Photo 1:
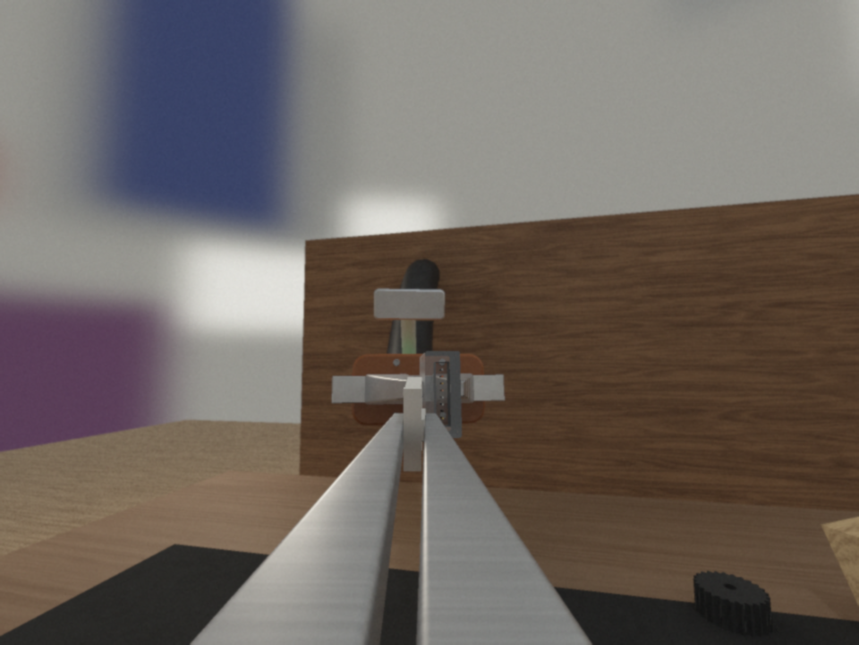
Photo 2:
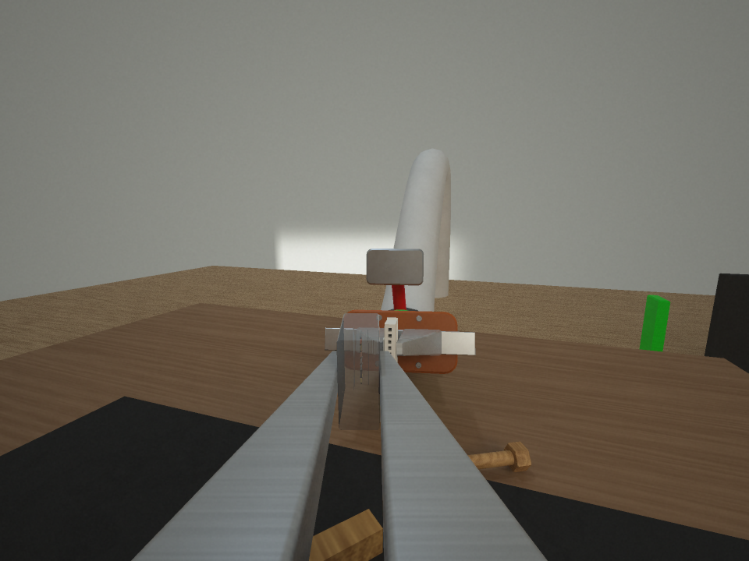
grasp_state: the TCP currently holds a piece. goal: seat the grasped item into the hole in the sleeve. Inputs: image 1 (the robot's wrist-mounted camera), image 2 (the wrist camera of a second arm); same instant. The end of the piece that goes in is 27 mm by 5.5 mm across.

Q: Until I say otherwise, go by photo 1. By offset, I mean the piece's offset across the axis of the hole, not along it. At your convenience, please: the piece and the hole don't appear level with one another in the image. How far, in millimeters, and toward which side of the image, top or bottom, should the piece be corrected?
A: Toward the top, 6.4 mm
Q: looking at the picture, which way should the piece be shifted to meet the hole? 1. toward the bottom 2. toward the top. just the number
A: 2
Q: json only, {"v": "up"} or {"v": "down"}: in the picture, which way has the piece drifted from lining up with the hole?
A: {"v": "down"}
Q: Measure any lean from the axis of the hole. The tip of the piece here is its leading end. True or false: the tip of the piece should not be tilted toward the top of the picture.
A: True
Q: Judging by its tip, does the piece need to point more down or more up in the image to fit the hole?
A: down
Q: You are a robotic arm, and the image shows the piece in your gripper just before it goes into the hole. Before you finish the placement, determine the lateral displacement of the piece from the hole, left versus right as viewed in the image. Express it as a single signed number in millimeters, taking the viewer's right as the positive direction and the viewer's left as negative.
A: -13.2 mm
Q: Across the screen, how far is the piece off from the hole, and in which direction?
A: 13.2 mm to the left
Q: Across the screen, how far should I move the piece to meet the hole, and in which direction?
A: 13.2 mm to the right
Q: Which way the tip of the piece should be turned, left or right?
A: It should be turned to the left.
